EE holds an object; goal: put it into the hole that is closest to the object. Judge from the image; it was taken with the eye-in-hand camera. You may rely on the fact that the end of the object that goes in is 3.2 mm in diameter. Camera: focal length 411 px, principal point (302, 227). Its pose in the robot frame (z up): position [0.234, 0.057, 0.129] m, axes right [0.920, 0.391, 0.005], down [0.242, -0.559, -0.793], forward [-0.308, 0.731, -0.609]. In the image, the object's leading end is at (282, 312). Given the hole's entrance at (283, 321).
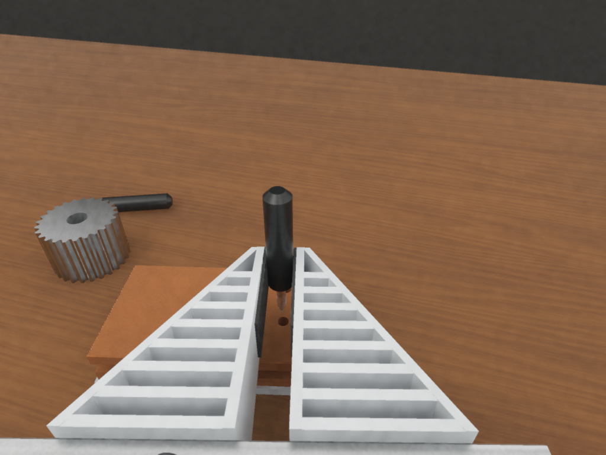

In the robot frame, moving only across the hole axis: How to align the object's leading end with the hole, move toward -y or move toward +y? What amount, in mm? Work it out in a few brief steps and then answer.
Move to the right ≈ 0.3 mm, along [0.89, 0.45, 0.00]
Move away from the viewer ≈ -3.2 mm, along [-0.45, 0.89, 0.00]
y: 0.3 × 0.45 + -3.2 × 0.89 = -2.7 mm
So: 2.7 mm -y
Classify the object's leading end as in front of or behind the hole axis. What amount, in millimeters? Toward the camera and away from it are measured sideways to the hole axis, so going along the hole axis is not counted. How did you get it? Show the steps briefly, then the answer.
Leading end at (282, 312), hole at (283, 321)
Gap along the axis ≈ 1.1 mm
Pushed straight in, it lands at (282, 314)
Its miss has a component of 7.1 px away from the viewer
Scale that way ≈ 2.24 px/mm
Offset = 7.1 / 2.24 = 3.2 mm
So: 3.2 mm behind
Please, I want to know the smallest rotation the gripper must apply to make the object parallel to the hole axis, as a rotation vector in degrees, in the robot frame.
[0, 0, 0]
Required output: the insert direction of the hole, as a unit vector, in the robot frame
[0.00, 0.00, -1.00]
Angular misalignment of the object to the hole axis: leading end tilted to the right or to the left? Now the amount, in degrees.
0°
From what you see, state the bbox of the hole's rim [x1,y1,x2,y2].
[277, 316, 288, 325]
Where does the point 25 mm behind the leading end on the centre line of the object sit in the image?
(279, 259)
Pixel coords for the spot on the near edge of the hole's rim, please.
(283, 325)
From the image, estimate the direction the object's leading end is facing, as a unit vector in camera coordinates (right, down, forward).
[0.00, 0.79, 0.61]
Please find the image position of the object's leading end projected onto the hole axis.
(283, 319)
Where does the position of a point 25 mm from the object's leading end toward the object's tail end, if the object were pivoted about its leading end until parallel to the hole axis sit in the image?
(279, 259)
